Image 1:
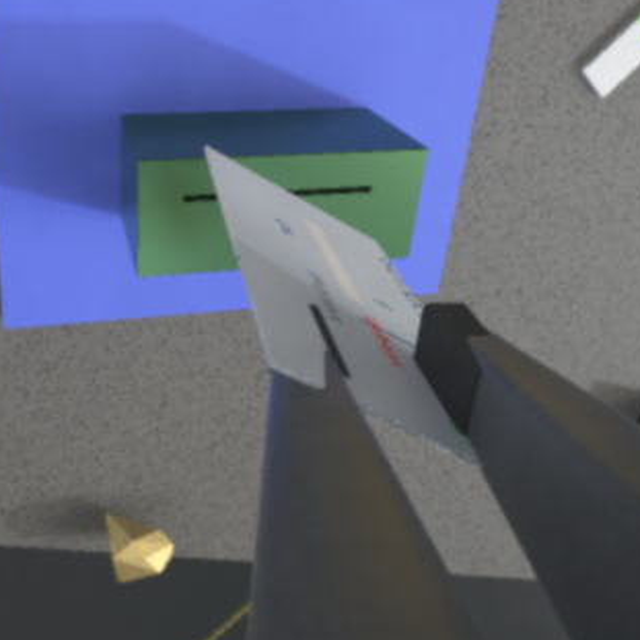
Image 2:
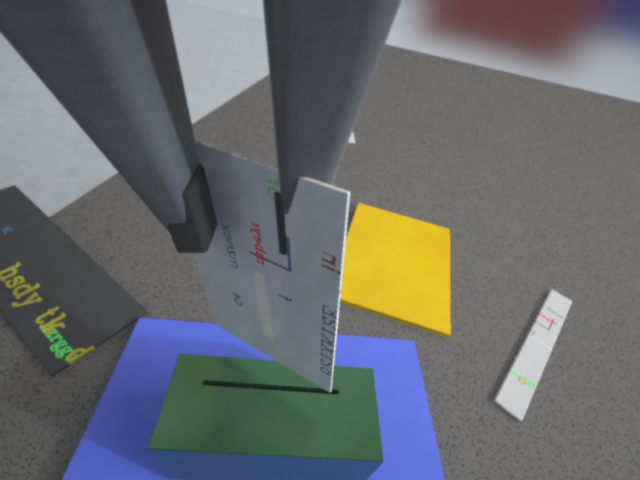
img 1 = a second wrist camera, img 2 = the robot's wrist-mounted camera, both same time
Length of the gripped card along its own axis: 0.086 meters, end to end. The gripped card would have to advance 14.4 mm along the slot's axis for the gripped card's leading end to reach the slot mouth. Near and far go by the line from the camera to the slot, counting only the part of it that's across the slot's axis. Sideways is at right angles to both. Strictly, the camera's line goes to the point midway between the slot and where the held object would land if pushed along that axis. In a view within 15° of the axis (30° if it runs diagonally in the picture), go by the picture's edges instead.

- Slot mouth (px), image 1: (279, 193)
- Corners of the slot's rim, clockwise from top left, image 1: (184, 195), (371, 185), (370, 192), (183, 202)
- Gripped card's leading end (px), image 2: (270, 356)

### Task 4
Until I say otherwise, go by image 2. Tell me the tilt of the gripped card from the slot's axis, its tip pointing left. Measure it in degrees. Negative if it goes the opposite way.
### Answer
-7

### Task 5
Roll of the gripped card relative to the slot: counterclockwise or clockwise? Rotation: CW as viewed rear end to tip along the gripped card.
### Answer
Clockwise

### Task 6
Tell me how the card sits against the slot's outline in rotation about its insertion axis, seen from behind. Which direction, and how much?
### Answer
Clockwise, 30 degrees
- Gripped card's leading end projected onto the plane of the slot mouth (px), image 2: (268, 373)
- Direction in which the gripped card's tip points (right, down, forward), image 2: [-0.02, 0.74, 0.67]
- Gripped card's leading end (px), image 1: (292, 196)

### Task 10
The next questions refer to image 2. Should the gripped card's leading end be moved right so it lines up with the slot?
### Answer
Yes

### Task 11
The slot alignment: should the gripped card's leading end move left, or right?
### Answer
Right

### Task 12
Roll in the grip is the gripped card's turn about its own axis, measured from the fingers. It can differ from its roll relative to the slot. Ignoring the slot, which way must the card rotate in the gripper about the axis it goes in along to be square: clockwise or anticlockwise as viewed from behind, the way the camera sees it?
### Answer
anticlockwise

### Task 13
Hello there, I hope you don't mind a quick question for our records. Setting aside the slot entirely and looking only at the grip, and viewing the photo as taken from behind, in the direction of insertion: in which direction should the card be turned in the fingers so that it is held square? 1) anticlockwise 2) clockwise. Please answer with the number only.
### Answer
1

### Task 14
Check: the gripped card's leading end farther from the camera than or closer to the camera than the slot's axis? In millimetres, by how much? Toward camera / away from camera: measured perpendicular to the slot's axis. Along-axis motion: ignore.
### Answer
Farther, 6 mm

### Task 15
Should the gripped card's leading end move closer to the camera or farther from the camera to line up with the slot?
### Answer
Closer
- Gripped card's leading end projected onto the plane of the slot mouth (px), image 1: (274, 174)
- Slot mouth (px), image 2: (271, 387)
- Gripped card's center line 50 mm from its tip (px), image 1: (350, 302)

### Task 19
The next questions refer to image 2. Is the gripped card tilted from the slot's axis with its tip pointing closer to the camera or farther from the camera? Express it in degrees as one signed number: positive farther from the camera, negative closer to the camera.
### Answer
-1

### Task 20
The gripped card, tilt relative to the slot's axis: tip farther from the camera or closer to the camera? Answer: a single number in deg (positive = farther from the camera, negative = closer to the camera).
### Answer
-1
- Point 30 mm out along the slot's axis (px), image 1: (320, 244)
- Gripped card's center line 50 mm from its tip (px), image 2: (255, 268)
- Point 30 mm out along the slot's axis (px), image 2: (275, 349)

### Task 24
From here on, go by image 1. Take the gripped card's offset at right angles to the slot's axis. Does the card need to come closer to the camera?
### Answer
No.

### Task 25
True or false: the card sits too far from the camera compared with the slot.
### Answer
False
